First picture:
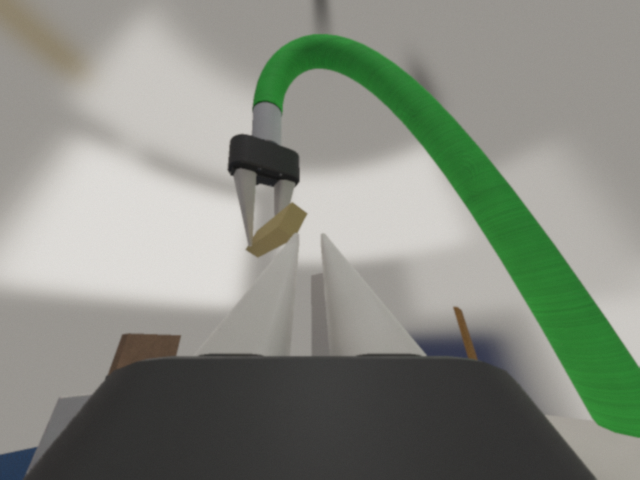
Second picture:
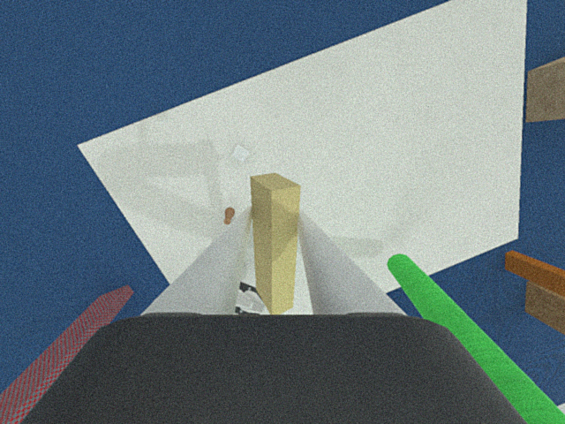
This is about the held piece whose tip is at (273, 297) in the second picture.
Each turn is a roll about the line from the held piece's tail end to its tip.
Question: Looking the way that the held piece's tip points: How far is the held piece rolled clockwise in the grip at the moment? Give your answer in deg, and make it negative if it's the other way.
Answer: -28
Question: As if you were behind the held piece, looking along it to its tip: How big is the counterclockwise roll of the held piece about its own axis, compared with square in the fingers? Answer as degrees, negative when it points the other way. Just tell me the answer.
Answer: 28
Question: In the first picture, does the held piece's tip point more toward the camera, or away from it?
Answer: toward
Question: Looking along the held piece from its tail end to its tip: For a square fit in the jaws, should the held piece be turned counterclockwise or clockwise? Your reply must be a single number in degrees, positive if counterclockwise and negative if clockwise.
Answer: -28
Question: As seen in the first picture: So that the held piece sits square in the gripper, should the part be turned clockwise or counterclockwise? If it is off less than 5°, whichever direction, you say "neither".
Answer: counterclockwise
